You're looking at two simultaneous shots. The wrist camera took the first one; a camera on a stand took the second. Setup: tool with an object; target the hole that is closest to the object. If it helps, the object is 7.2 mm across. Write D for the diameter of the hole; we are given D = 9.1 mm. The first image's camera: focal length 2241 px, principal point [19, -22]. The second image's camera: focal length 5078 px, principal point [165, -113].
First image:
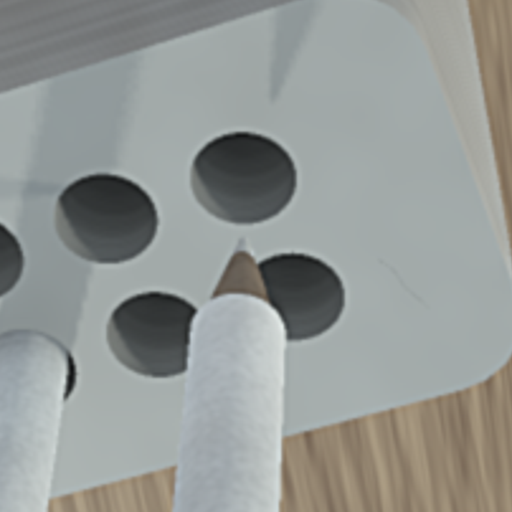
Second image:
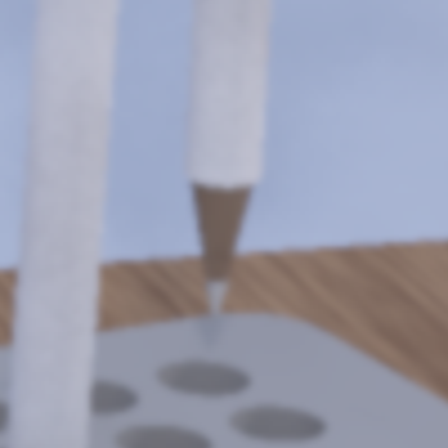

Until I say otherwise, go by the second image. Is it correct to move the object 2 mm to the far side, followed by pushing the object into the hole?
Yes. It's already straight, so go ahead.
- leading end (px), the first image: [244, 240]
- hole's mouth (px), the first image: [243, 178]
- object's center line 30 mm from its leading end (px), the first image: [228, 465]
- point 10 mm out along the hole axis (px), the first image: [241, 241]
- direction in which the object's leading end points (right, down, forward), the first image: [0.13, -0.42, 0.90]
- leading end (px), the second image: [214, 312]
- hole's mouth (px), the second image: [203, 378]
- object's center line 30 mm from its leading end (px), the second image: [231, 5]
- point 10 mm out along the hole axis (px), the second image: [211, 278]
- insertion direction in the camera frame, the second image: [-0.07, 0.96, 0.26]
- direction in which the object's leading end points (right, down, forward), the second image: [-0.05, 0.96, 0.26]
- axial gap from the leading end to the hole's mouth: 7 mm
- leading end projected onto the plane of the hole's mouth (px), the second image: [209, 384]
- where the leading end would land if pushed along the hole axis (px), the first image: [245, 195]
